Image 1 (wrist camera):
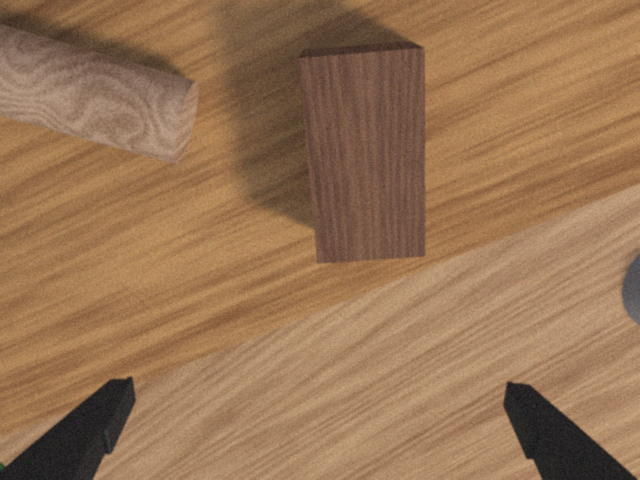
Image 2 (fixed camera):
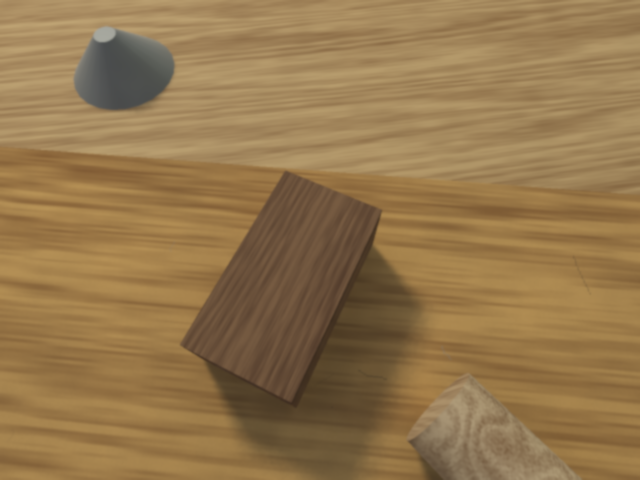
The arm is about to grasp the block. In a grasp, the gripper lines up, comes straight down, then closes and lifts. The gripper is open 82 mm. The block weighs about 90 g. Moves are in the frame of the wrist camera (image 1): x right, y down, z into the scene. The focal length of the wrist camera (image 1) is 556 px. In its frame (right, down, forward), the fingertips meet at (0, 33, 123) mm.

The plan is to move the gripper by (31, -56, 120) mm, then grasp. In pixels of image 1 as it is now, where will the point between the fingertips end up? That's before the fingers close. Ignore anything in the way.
(390, 187)

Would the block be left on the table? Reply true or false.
false

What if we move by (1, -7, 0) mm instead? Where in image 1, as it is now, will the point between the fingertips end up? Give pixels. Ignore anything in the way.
(321, 358)

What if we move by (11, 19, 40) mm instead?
(356, 419)

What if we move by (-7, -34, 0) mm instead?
(289, 237)
